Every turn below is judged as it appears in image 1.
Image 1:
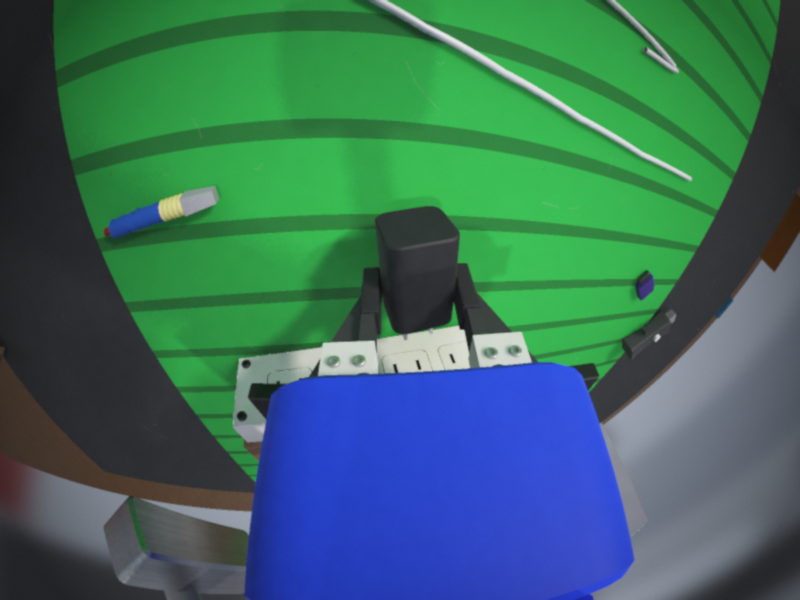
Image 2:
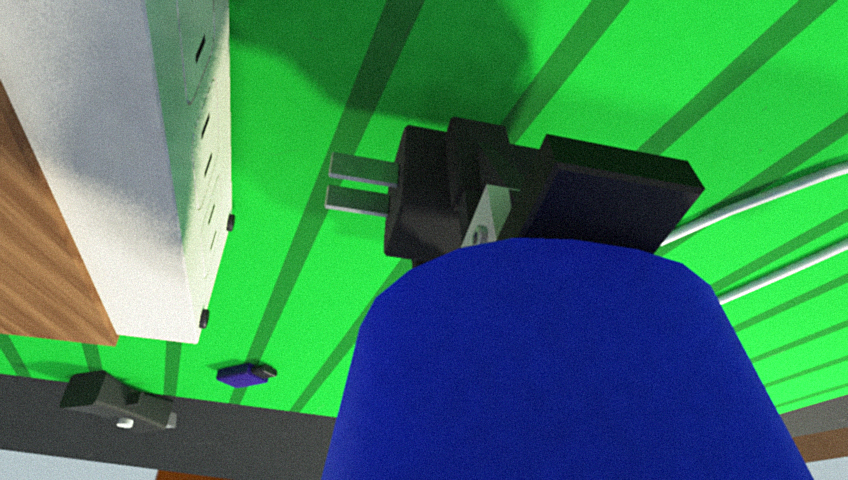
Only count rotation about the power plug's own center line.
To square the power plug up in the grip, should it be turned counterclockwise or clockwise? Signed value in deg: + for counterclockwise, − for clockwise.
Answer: -13
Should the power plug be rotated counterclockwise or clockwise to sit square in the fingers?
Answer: clockwise
